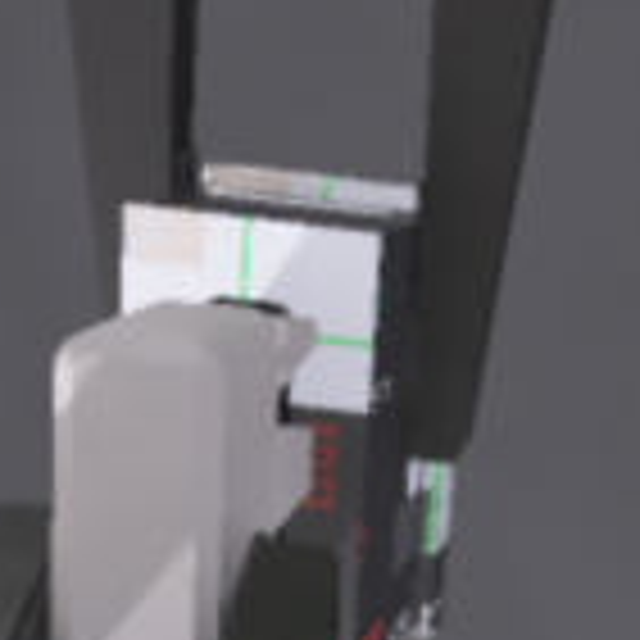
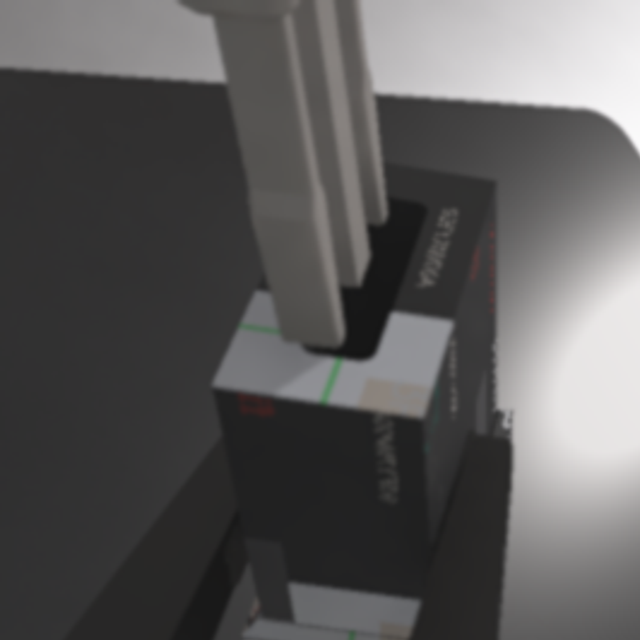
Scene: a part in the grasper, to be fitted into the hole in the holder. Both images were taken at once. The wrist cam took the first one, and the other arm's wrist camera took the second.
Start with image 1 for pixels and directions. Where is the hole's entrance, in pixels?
(240, 463)

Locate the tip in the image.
(276, 455)

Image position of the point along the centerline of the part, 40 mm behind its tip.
(162, 564)

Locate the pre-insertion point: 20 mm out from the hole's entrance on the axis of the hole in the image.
(169, 510)

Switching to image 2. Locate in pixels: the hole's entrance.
(367, 273)

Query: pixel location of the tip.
(336, 273)

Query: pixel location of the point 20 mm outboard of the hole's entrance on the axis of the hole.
(348, 48)

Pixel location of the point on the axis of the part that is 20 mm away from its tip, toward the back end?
(298, 43)

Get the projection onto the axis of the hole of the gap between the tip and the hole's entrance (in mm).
0.3 mm

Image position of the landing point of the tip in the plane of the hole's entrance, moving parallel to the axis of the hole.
(337, 275)

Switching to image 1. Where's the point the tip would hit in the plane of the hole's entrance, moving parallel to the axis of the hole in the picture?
(277, 454)

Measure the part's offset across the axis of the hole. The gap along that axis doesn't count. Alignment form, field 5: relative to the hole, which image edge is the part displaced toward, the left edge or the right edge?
Right edge

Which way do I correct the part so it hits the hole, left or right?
left

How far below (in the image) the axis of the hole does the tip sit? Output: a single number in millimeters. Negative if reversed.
-0.6

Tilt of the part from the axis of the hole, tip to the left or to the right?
Left

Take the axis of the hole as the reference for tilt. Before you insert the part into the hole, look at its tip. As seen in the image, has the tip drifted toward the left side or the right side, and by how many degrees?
The left side, 2.6 degrees

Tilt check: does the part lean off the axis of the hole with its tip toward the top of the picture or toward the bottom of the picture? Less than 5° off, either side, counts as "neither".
neither

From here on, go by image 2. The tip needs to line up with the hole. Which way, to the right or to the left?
Right

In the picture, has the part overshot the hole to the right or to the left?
It has overshot to the left.
